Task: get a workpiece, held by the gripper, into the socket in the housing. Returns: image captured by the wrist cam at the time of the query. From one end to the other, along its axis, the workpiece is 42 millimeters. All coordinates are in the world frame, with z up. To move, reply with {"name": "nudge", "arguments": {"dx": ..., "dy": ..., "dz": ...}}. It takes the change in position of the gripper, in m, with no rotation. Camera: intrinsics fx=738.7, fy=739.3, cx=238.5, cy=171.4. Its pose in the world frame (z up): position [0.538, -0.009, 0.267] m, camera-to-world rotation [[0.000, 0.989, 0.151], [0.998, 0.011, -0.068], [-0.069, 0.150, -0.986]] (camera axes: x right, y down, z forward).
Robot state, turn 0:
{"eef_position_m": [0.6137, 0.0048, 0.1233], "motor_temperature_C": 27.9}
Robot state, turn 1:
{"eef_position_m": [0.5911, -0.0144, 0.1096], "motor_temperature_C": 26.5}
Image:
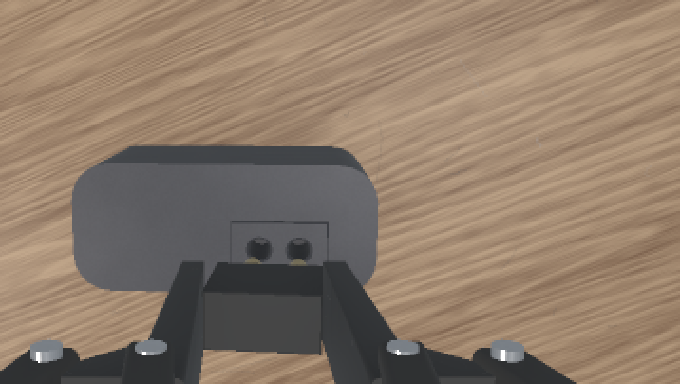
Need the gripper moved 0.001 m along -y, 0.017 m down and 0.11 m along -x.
{"name": "nudge", "arguments": {"dx": -0.1100, "dy": -0.0010, "dz": -0.0170}}

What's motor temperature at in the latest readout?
26.5 C
